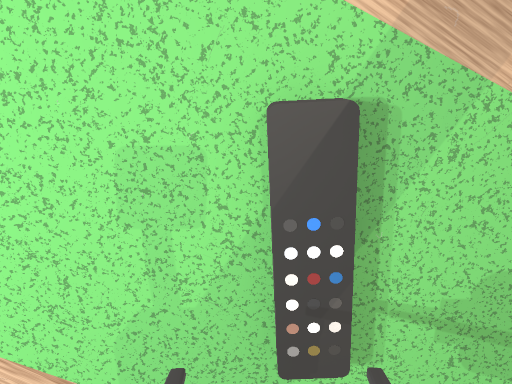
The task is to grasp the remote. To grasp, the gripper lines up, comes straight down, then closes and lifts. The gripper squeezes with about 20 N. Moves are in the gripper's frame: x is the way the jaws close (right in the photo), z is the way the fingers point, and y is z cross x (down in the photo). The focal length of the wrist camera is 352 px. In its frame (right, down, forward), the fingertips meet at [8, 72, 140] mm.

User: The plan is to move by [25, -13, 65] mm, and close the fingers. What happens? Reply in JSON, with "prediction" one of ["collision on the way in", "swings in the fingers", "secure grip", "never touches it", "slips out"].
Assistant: {"prediction": "secure grip"}

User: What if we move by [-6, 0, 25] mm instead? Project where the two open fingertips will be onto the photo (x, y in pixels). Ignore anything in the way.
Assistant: [183, 329] and [338, 328]

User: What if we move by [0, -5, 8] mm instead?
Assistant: [188, 348] and [362, 348]

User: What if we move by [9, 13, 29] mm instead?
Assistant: [216, 345] and [364, 345]

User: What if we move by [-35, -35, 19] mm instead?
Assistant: [103, 270] and [276, 269]

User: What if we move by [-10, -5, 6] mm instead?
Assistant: [163, 351] and [339, 351]

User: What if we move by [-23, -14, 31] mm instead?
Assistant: [146, 295] and [299, 295]

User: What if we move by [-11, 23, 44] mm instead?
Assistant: [184, 340] and [318, 340]
